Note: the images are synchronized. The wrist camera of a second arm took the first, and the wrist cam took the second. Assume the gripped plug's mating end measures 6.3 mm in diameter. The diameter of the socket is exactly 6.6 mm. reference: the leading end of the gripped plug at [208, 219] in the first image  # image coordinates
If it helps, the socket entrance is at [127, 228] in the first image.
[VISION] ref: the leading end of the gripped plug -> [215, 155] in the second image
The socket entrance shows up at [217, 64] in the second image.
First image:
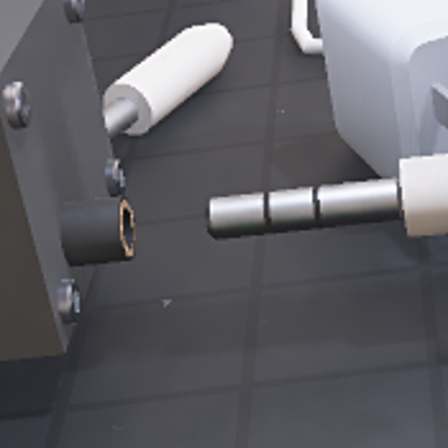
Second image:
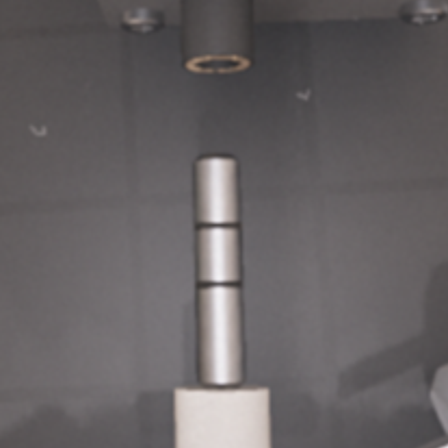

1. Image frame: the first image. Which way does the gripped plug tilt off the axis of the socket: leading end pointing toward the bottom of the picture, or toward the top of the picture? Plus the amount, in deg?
0°
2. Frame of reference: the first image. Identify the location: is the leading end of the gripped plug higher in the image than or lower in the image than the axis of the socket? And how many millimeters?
0 mm
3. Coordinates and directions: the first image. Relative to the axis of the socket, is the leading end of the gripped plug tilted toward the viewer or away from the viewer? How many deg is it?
0°
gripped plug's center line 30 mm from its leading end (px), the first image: [404, 198]
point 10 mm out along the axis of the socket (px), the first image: [191, 221]
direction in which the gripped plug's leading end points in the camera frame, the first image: [-0.99, 0.11, 0.07]
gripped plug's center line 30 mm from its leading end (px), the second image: [221, 388]
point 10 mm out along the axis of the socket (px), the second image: [219, 136]
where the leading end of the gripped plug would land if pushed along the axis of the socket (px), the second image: [213, 64]
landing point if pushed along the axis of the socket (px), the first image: [126, 228]
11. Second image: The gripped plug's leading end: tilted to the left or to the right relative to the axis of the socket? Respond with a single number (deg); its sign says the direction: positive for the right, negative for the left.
0
